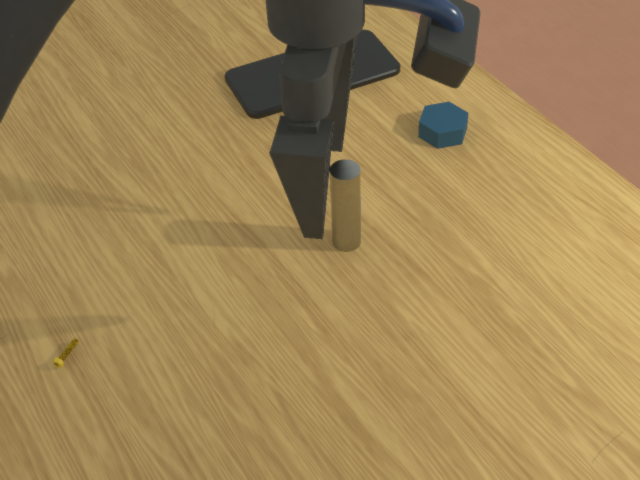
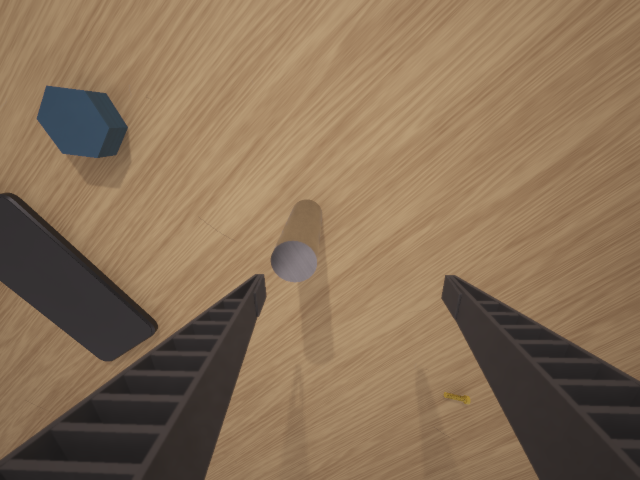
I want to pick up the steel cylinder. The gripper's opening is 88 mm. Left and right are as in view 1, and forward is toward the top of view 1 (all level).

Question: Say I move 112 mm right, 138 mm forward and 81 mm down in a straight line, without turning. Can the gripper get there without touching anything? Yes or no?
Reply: No
